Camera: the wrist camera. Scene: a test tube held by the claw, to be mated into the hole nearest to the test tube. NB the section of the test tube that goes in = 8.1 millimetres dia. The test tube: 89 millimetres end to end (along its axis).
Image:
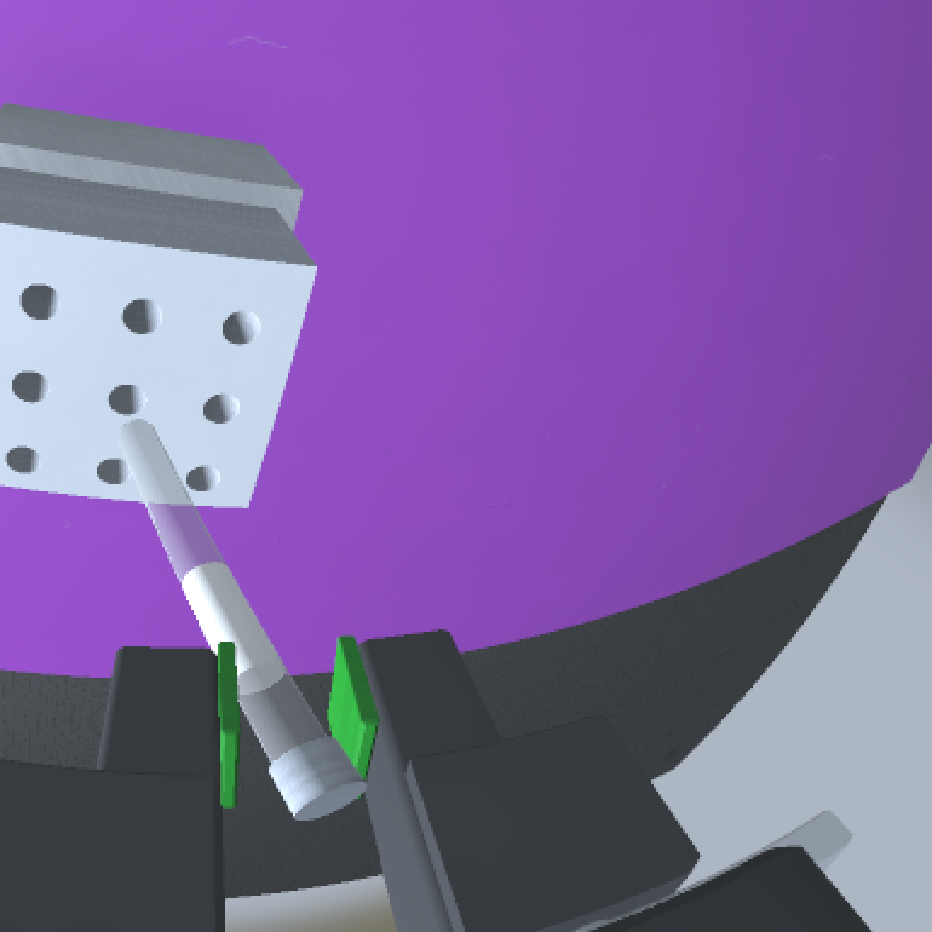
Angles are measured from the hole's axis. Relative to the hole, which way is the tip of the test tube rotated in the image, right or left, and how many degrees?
Left, 12 degrees

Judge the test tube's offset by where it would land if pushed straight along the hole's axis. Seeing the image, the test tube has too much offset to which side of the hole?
The right

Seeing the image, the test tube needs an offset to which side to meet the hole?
The left

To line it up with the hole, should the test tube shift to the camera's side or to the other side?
the other side

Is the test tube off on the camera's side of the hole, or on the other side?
the camera's side

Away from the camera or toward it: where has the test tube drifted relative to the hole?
Toward it
